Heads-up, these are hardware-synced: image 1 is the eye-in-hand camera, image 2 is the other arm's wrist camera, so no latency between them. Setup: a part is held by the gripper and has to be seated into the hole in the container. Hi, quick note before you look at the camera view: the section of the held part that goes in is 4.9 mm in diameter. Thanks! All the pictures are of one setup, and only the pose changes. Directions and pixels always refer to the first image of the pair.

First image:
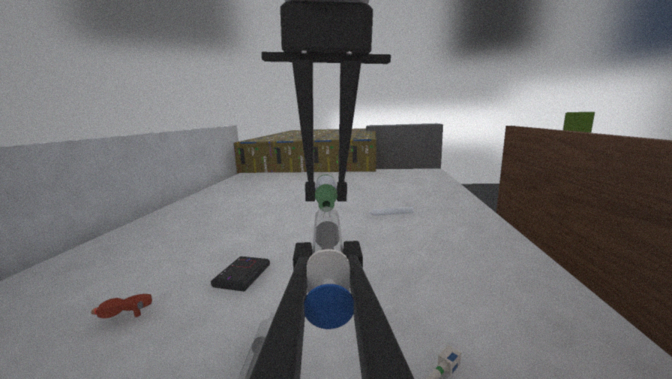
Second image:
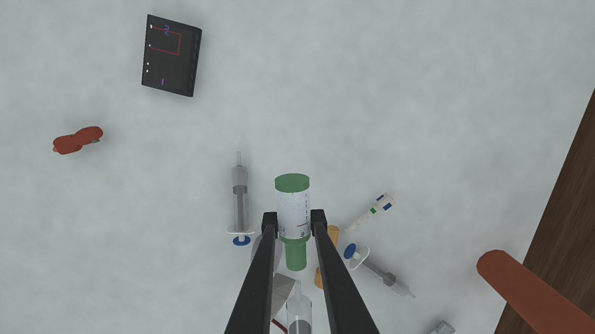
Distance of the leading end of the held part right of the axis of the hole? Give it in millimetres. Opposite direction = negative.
0.2
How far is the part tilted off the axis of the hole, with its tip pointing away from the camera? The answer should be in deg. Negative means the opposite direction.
0
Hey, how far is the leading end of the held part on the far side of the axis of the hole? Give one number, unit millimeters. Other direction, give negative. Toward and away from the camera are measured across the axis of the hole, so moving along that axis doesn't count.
-1.3
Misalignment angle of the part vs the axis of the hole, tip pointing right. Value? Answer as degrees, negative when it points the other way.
0
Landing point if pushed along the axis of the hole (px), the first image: (326, 202)
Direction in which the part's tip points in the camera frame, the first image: [-0.04, -0.30, 0.95]
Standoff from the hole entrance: 12.7 mm

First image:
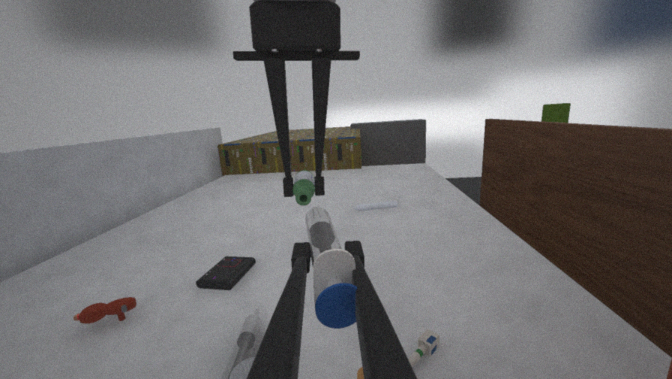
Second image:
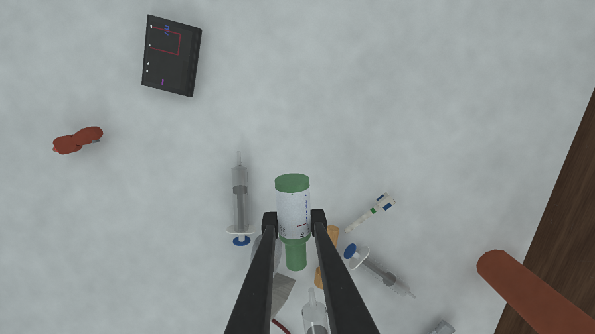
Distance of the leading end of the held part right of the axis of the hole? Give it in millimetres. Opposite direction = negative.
9.1
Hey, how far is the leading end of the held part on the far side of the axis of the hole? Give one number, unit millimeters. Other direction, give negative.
0.8
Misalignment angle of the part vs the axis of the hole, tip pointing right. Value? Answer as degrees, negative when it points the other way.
-4
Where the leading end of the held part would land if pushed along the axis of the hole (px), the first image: (314, 199)
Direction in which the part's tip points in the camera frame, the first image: [-0.16, -0.30, 0.94]
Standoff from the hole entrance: 22.1 mm
